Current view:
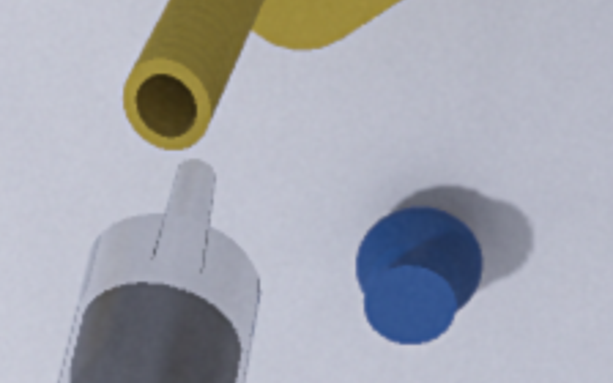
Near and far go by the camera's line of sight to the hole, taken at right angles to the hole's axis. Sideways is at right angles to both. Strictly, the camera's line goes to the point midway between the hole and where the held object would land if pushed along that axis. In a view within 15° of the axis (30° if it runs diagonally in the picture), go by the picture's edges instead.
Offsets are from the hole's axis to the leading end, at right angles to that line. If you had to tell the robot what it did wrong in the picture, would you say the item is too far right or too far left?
I'd say it's too far right.
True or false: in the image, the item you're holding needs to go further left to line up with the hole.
True
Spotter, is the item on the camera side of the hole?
No
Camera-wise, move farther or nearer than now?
Nearer
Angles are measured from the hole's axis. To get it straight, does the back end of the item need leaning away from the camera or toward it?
Toward the camera
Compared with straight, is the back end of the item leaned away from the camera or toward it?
Away from the camera
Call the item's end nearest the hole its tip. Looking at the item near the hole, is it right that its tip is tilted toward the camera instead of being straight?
Yes
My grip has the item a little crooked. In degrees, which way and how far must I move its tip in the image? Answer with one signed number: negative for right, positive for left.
-9°
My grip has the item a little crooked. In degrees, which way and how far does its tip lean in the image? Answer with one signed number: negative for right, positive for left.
9°
